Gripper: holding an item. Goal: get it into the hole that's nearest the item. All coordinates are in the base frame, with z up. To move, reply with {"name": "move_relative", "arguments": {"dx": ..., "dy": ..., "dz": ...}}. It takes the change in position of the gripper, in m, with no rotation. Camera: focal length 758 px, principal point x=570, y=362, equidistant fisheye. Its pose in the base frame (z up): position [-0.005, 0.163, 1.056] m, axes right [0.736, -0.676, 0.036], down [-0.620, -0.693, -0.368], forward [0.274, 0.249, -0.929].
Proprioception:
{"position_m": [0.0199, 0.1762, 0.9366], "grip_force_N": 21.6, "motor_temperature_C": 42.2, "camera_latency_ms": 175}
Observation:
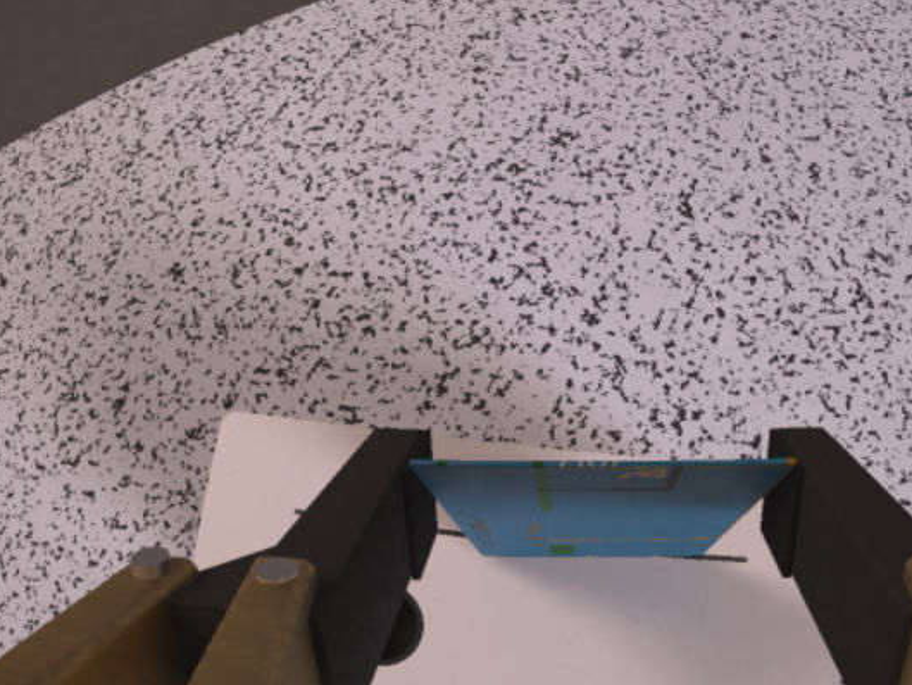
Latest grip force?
21.6 N
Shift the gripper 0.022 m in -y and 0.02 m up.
{"name": "move_relative", "arguments": {"dx": 0.0000, "dy": -0.0220, "dz": 0.0200}}
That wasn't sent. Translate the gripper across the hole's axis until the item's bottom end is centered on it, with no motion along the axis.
{"name": "move_relative", "arguments": {"dx": 0.0097, "dy": -0.0076, "dz": 0.0000}}
